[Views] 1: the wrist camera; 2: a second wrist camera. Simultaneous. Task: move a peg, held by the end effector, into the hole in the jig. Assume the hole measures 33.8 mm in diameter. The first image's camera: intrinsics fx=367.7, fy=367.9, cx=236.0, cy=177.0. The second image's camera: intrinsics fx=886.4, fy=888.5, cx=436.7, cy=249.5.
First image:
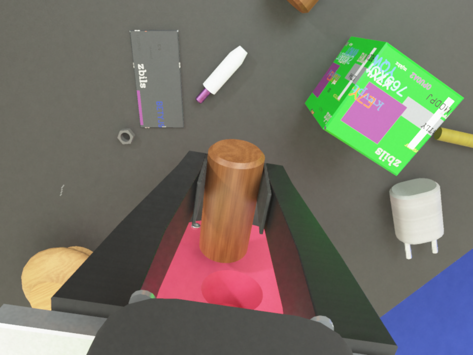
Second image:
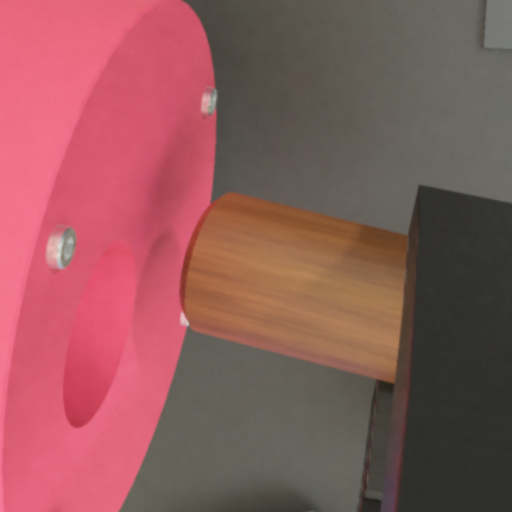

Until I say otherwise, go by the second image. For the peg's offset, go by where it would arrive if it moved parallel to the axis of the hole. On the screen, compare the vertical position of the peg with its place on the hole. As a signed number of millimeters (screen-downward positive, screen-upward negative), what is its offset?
-17.0 mm
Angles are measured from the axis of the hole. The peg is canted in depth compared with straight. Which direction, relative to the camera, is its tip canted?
Away from the camera
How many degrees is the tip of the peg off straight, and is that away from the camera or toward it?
8°, away from the camera
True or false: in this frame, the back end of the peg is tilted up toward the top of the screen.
False
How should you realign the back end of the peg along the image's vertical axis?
Tilt it up
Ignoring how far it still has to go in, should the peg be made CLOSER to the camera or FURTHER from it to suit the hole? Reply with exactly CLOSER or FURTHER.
CLOSER
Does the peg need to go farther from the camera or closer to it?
Closer to the camera, by 13.2 mm.
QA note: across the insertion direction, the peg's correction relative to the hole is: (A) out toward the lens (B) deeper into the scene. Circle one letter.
A
